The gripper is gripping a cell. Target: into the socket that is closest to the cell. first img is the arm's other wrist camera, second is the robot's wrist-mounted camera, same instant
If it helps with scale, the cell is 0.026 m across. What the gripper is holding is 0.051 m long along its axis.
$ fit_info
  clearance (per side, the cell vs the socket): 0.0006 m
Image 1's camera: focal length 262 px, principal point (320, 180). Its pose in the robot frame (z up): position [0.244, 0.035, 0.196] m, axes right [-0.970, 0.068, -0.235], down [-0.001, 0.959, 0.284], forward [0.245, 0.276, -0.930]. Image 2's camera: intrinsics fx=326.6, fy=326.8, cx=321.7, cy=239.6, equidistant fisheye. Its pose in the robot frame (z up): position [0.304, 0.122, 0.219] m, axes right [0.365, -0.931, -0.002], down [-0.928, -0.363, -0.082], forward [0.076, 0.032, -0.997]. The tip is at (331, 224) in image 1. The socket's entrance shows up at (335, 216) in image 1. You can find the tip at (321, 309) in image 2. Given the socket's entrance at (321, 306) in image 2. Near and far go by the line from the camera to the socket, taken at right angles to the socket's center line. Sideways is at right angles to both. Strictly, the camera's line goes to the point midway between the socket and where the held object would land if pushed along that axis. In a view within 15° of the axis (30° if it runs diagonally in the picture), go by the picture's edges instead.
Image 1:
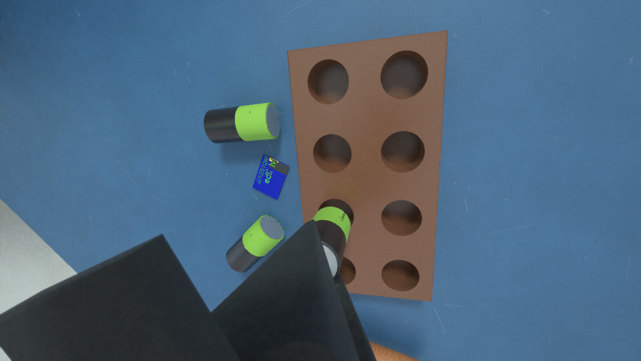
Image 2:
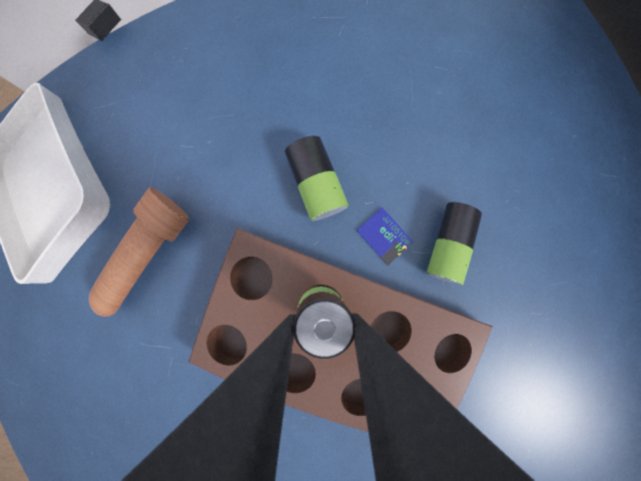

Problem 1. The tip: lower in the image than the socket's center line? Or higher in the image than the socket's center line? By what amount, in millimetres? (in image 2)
Higher, 0.2 mm

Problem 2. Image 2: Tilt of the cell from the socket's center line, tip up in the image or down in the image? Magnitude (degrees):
Up, 2 deg

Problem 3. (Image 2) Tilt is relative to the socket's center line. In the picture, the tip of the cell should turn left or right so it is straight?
right

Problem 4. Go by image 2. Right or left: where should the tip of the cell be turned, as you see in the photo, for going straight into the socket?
right
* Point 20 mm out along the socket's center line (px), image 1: (330, 228)
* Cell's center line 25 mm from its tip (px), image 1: (324, 240)
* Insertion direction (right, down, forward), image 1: [0.23, -0.28, 0.93]
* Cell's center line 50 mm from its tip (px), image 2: (324, 329)
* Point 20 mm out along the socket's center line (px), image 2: (320, 311)
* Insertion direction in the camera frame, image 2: [0.00, 0.08, 1.00]
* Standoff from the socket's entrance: 13.8 mm
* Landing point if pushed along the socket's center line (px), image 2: (321, 306)
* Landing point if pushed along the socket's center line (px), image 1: (335, 216)
